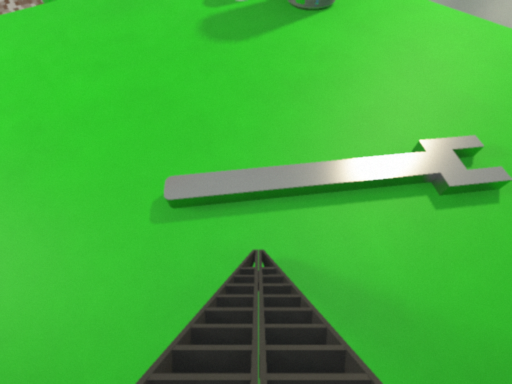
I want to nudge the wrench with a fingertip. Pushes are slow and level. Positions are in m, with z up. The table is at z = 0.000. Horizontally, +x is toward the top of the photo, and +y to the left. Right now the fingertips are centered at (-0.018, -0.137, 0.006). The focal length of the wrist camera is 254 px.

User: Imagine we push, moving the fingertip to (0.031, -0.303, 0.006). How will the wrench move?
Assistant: It slides along with almost no turn.
